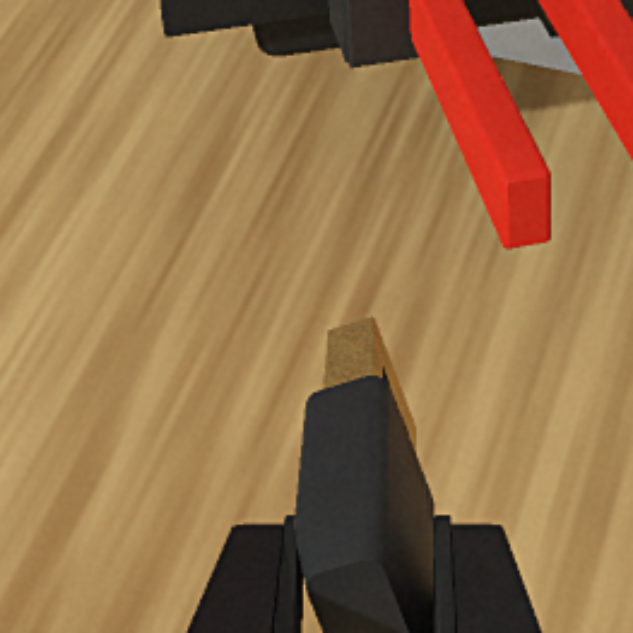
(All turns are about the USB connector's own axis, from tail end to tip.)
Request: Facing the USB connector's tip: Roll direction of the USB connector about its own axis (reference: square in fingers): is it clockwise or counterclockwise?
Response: clockwise
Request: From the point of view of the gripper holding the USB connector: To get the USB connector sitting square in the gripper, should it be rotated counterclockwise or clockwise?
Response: clockwise
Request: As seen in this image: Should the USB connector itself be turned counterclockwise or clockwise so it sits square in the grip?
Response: clockwise
